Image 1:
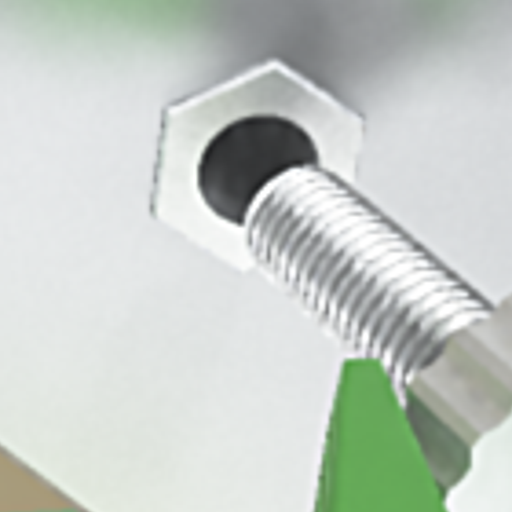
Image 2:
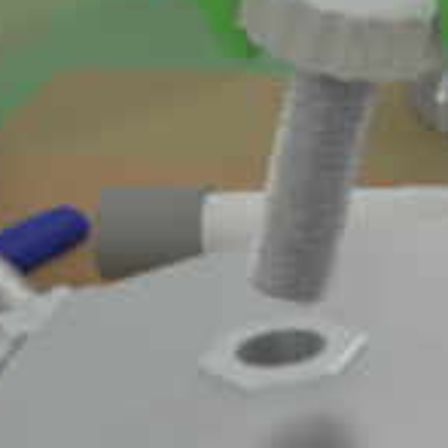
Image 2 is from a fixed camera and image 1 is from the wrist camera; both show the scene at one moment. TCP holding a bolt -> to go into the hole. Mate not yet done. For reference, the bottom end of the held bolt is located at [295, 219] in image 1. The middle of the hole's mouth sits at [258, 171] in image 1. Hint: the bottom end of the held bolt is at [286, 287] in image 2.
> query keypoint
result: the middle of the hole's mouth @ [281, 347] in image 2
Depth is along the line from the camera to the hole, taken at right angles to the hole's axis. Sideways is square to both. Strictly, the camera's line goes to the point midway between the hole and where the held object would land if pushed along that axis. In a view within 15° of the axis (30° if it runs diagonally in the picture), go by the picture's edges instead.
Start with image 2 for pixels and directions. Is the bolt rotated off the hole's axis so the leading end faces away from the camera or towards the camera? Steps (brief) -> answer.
If it were straight, the bolt would be seen about 67° from end-on
It's seen about 60° from end-on
Its back end leans 67 - 60 = 7° towards the camera, so its leading end points away from the camera
=> Away

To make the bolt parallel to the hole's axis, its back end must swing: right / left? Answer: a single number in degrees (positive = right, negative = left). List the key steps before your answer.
Leading end at [286, 287]
30 mm back along its center line: [336, 65]
If it were straight, that would be at [260, 49]
The difference has a component of 73.9 px right
At about 9.17 px/mm, that's 73.9 / 9.17 = 8.1 mm
Its back end leans asin(8.1 / 30) = 16° that way, so its leading end points left
=> -16
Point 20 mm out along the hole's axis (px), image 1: [300, 276]
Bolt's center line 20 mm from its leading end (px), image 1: [422, 334]
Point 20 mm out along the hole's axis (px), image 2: [263, 193]
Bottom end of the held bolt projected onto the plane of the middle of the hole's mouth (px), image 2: [293, 350]
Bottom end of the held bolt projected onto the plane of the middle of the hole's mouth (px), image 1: [278, 179]
